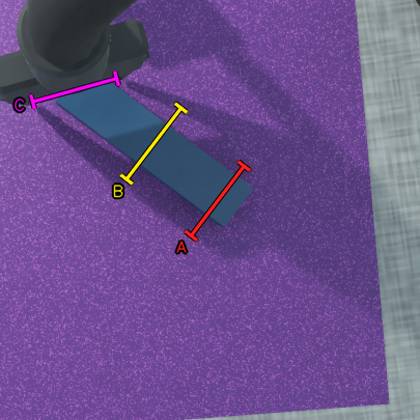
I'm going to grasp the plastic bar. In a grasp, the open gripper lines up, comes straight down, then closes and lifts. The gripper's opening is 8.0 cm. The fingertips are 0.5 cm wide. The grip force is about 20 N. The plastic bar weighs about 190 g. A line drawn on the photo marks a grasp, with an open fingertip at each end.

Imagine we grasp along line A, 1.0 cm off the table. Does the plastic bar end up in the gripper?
Yes
